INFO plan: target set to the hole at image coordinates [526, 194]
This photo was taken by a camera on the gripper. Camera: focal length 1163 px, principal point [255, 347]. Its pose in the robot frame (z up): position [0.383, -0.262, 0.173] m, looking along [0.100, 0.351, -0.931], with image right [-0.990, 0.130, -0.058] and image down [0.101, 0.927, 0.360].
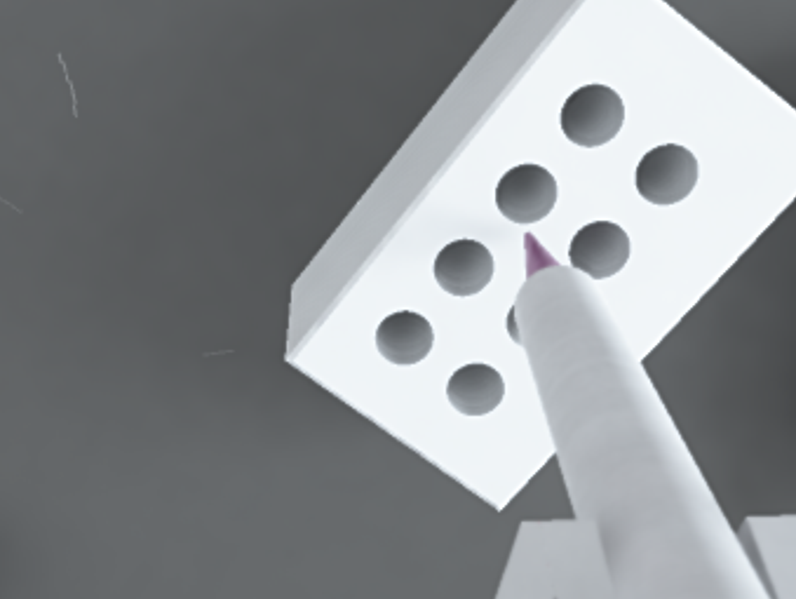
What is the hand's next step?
Tilt the held object's rear end 3° right, pivoting on its tip. Shift the held object 5 mm up in the image. Then guide it straight in.

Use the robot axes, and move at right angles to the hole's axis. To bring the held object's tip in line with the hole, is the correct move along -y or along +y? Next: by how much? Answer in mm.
-y, 5 mm

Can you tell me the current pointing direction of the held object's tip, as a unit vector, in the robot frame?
[-0.05, 0.01, -1.00]

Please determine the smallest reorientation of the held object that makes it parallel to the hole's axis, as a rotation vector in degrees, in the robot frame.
[0, -3, 0]

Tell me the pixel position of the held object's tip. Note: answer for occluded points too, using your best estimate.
[528, 236]

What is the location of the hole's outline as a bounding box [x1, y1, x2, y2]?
[495, 163, 557, 224]

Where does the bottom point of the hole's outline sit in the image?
[523, 224]

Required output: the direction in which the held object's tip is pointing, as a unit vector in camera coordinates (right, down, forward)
[0.10, -0.36, 0.93]

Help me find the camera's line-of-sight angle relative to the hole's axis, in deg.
17°

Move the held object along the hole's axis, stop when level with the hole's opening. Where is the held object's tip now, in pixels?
[526, 232]

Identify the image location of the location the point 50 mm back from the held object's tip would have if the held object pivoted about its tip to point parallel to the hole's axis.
[625, 400]
